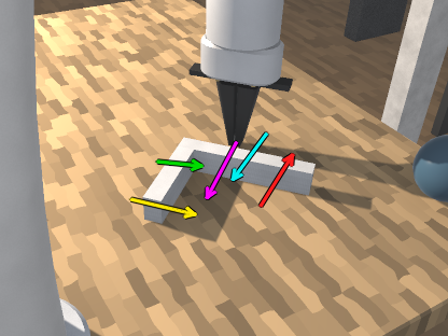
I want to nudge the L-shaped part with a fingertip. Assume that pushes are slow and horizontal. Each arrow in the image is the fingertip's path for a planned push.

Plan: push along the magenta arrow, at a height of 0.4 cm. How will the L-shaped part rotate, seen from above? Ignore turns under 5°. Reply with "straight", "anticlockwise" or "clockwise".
straight

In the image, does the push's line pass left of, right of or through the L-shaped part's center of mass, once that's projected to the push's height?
Through it

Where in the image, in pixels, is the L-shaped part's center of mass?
(216, 172)

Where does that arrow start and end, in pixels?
From (236, 142) to (207, 197)
